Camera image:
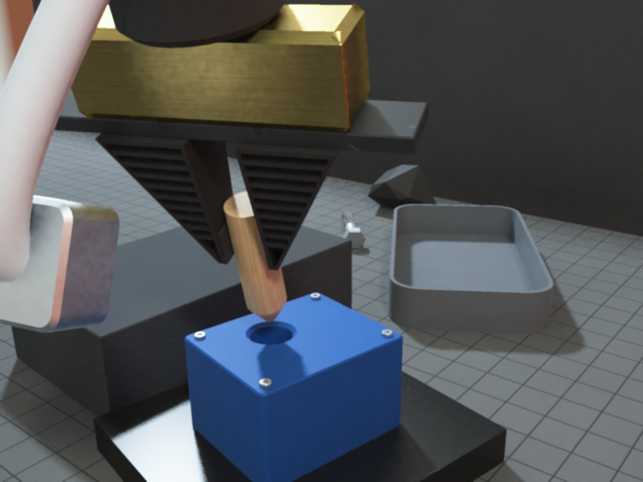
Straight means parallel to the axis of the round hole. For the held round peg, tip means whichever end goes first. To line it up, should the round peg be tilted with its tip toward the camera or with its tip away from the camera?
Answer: Tilt it 18° with its tip toward the camera.
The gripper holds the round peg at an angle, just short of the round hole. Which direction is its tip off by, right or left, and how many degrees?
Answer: Right, 7 degrees
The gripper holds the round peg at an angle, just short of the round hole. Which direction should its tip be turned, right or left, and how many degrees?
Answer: Left, 7 degrees
